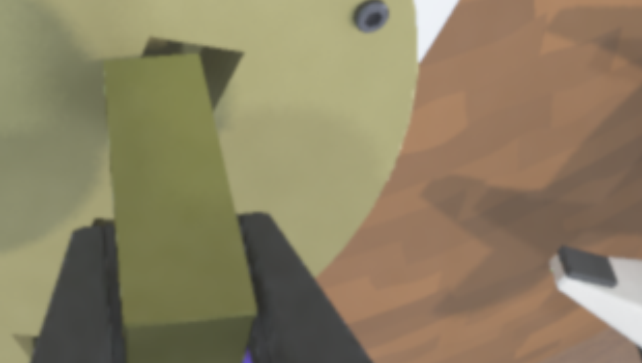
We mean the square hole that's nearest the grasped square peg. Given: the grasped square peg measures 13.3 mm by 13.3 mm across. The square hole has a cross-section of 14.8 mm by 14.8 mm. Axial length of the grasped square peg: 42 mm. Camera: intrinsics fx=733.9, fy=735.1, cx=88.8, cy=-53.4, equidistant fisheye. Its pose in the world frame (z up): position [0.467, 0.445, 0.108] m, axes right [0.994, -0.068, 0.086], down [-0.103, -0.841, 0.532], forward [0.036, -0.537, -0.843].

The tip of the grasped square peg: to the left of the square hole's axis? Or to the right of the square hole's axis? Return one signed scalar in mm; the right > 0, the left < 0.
-4.4

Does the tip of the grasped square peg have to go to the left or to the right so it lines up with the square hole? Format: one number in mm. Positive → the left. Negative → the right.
-4.4

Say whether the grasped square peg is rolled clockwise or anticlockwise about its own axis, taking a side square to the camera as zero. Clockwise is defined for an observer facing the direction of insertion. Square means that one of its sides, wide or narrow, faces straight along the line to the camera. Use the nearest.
Clockwise

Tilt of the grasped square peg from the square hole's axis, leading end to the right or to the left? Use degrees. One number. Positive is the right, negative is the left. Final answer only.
3

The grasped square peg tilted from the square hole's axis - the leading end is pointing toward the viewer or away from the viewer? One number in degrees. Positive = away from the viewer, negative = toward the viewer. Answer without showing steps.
2

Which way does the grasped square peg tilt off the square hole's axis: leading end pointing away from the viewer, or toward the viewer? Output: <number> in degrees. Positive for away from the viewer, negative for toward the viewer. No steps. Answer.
2

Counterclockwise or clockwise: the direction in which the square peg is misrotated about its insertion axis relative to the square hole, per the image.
counterclockwise

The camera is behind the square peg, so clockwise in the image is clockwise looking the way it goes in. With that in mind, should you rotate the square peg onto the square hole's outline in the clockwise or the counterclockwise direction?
Rotate it in the clockwise direction.

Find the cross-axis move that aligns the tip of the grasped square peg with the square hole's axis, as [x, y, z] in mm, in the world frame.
[4.4, 0.3, 0.0]

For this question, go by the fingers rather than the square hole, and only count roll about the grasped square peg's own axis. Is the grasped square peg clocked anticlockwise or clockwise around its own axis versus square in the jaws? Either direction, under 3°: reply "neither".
neither

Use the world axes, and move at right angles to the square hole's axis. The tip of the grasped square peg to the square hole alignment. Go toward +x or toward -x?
+x

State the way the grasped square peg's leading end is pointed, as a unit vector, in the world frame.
[0.05, -0.02, -1.00]

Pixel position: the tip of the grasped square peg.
(151, 90)

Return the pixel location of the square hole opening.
(180, 82)

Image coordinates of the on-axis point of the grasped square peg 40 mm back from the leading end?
(186, 336)

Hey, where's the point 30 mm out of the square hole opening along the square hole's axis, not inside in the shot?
(224, 252)

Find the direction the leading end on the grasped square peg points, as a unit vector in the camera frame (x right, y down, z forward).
[-0.03, -0.52, 0.85]

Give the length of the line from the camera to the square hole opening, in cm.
10.8 cm

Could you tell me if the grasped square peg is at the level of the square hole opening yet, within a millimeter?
Yes

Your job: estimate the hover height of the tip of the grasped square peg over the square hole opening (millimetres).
0.6 mm

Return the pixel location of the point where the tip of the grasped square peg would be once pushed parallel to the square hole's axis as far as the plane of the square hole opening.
(150, 88)
